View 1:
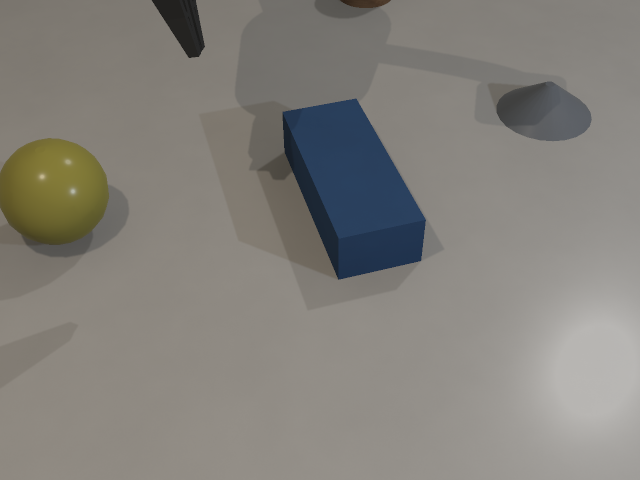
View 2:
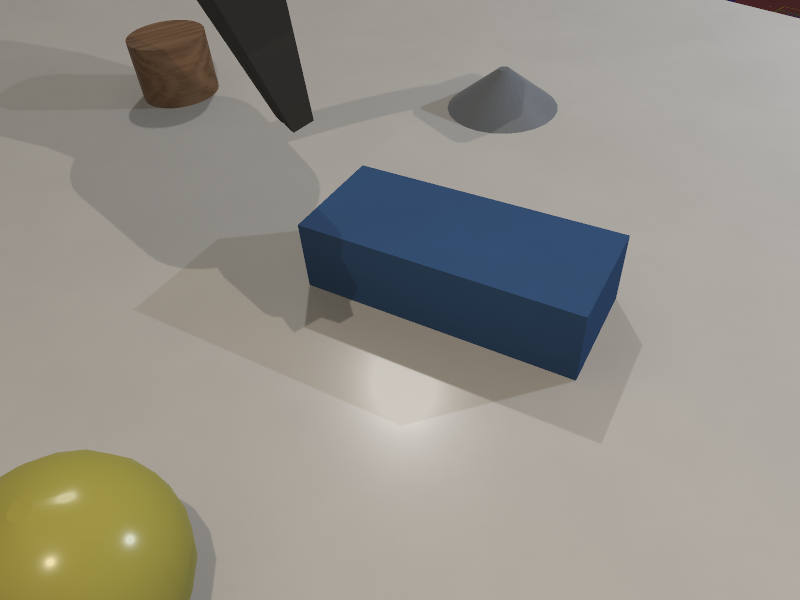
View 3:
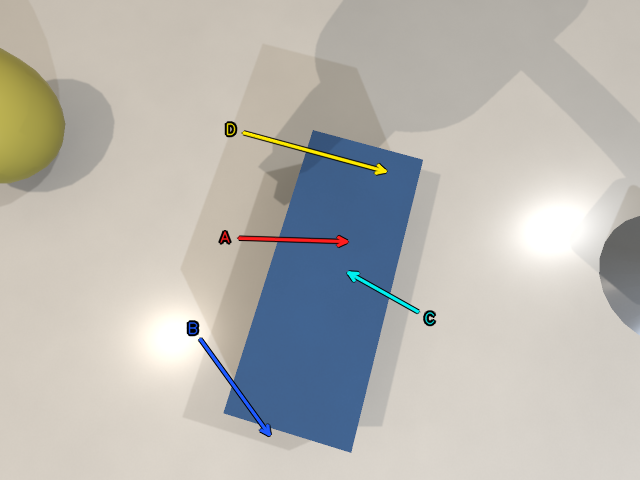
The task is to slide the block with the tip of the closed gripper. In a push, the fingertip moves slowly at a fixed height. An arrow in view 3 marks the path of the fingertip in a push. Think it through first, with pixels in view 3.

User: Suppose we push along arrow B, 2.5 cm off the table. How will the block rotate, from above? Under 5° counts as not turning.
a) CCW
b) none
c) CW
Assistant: Center of mass: (329, 281)
Path: (200, 339) to (269, 434)
Looking along the push, its line passes 6.3 cm right of the center of mass.
Pushing on the right turns it counterclockwise.
Answer: a
